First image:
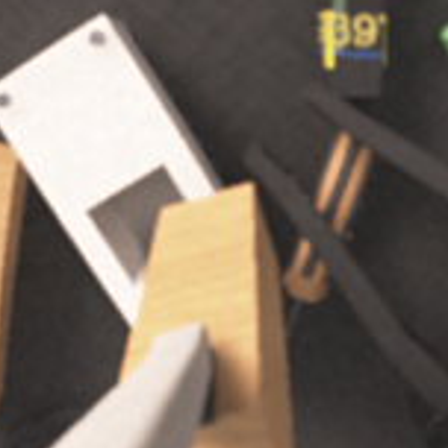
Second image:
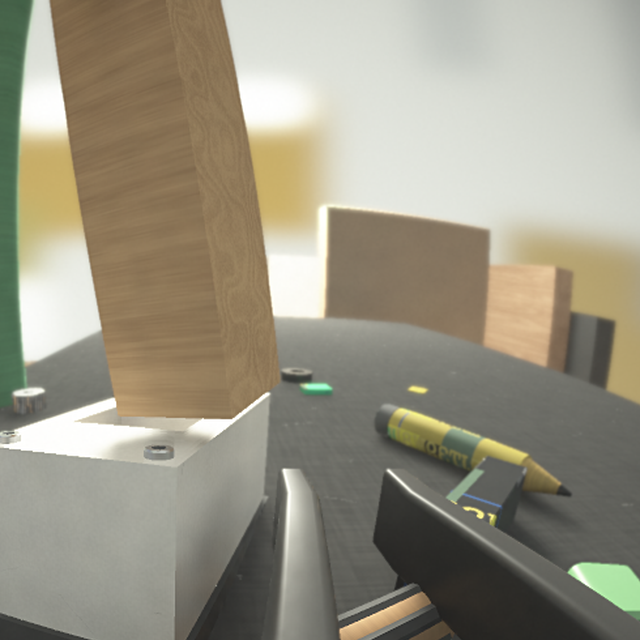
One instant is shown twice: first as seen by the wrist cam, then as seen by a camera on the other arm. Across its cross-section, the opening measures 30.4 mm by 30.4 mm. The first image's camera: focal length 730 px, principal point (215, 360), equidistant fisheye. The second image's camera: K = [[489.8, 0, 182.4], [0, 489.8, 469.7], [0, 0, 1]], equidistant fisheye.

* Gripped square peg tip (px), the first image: (221, 236)
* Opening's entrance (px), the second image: (147, 415)
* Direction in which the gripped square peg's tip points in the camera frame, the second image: [0.15, 0.91, 0.39]
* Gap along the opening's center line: 8.0 mm
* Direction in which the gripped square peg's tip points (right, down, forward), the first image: [0.03, -0.56, 0.83]
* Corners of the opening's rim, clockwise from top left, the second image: (71, 422), (121, 404), (215, 411), (182, 431)
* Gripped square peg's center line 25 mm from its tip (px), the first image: (218, 273)
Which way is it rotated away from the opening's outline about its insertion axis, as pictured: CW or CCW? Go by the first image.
CW
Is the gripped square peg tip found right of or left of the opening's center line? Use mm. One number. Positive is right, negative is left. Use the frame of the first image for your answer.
+23.3
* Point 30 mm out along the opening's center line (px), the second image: (148, 305)
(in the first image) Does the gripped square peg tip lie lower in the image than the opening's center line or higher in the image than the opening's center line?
Lower
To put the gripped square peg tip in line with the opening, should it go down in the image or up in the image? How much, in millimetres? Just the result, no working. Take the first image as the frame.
1.7 mm up
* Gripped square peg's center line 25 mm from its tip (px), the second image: (186, 291)
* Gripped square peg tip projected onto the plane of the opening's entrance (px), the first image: (221, 230)
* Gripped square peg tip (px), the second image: (202, 397)
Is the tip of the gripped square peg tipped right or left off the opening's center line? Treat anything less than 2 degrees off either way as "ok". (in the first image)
ok
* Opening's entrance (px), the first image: (148, 226)
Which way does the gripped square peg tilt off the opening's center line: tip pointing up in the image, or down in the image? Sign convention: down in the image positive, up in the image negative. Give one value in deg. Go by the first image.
-12
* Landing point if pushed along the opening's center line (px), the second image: (201, 431)
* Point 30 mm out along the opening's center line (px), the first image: (138, 248)
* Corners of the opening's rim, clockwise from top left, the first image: (83, 210), (163, 162), (213, 242), (133, 287)
